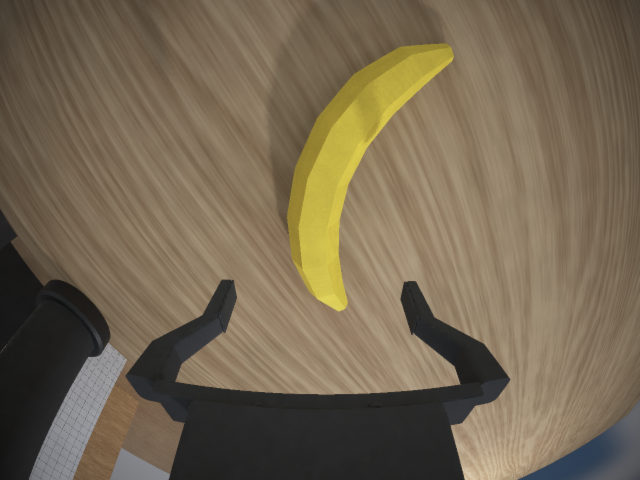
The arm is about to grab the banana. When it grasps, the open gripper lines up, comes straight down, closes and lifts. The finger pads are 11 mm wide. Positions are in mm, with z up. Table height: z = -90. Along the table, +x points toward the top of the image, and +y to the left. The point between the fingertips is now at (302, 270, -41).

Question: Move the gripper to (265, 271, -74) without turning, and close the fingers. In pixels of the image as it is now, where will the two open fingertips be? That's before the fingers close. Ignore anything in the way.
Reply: (254, 301) and (380, 303)

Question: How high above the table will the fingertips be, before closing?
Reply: 16 mm

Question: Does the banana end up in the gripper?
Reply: No.

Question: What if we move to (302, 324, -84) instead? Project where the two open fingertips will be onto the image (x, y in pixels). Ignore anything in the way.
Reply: (174, 244) and (298, 245)

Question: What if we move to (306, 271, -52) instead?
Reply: (237, 269) and (396, 270)

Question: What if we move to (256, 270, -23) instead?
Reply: (243, 374) and (393, 375)

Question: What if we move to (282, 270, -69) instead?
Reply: (251, 286) and (386, 287)

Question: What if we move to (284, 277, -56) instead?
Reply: (234, 296) and (378, 298)

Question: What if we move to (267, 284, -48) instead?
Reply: (225, 326) and (365, 330)

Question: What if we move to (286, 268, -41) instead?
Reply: (243, 313) and (400, 314)

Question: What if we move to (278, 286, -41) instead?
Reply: (216, 322) and (366, 326)
